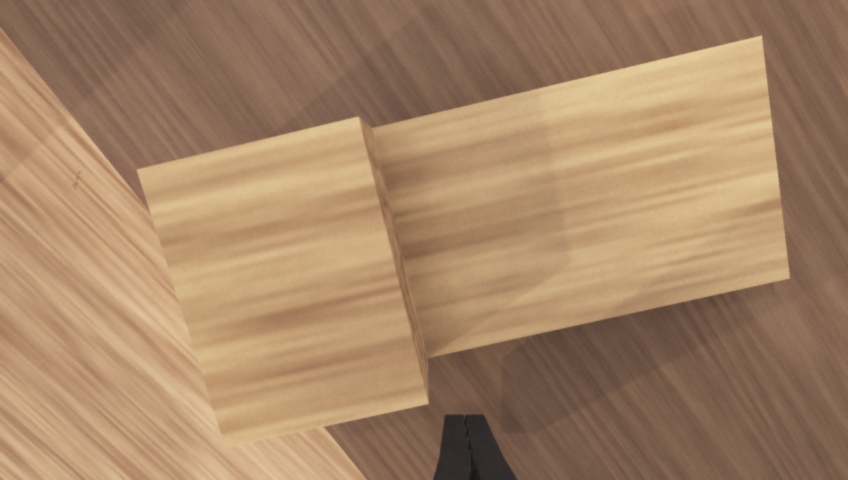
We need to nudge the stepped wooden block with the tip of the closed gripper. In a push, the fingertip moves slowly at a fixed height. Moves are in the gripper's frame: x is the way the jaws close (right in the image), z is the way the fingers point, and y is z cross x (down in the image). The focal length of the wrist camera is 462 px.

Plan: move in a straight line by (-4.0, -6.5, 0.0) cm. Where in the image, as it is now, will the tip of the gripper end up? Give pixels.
(293, 197)

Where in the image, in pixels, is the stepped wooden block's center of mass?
(445, 235)

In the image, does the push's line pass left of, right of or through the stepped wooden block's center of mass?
Left of it

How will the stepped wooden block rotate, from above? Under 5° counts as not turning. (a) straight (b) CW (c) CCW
b
